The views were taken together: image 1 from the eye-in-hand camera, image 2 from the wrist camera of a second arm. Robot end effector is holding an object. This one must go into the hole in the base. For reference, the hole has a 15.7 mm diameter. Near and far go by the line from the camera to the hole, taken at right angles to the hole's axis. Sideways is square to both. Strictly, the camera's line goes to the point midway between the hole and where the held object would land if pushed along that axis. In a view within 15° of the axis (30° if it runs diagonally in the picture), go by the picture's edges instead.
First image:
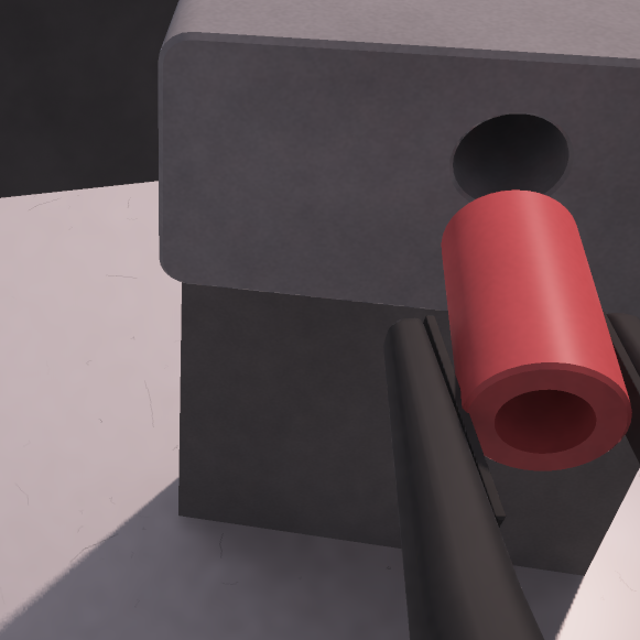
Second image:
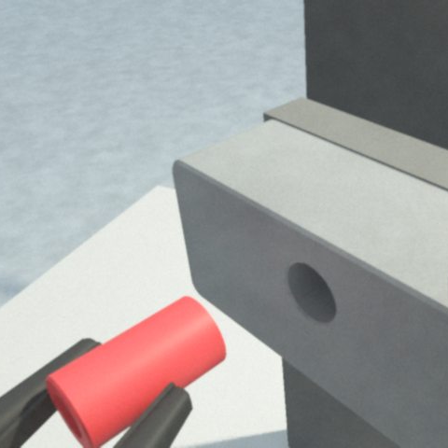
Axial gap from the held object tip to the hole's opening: 26.0 mm
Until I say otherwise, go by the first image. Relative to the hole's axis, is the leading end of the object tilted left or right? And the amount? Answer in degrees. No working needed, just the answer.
0.0°
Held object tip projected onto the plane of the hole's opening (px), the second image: [295, 269]
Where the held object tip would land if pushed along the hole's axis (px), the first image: [485, 132]
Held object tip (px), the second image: [202, 329]
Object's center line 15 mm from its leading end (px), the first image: [525, 326]
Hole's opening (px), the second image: [309, 294]
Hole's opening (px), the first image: [510, 163]
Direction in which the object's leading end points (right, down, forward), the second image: [0.70, -0.42, 0.58]
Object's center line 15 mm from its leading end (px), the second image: [137, 371]
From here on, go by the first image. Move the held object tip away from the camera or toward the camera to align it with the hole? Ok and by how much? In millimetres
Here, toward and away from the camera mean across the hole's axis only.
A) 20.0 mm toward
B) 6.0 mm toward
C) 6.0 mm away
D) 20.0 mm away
C
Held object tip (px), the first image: [508, 242]
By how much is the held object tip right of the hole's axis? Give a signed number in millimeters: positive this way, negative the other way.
-2.3
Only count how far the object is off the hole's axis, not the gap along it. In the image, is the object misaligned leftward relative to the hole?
Yes
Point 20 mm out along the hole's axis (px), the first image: [529, 247]
